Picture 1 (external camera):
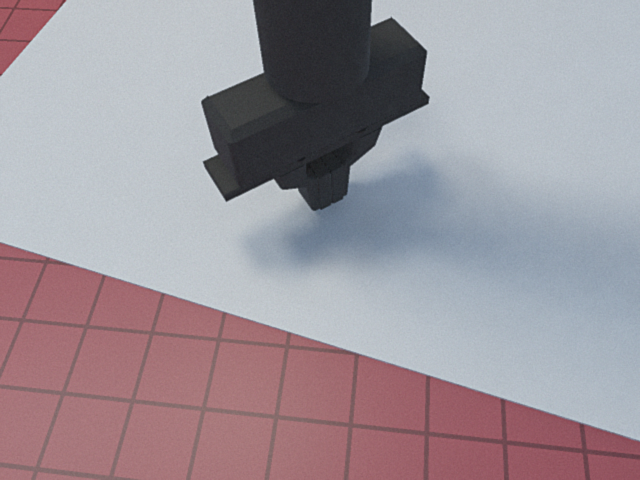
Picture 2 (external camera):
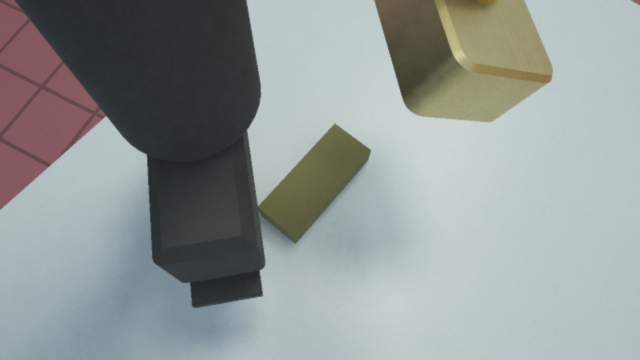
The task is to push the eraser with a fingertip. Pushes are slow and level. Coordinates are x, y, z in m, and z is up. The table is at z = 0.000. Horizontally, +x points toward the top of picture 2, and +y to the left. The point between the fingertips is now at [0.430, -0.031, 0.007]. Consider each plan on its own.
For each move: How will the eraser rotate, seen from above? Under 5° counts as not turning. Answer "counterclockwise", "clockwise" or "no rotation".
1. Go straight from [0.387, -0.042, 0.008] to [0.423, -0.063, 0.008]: no rotation
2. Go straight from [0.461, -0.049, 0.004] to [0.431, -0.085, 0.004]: clockwise
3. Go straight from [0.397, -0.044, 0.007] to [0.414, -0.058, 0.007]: no rotation
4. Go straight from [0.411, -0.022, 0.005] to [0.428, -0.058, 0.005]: no rotation
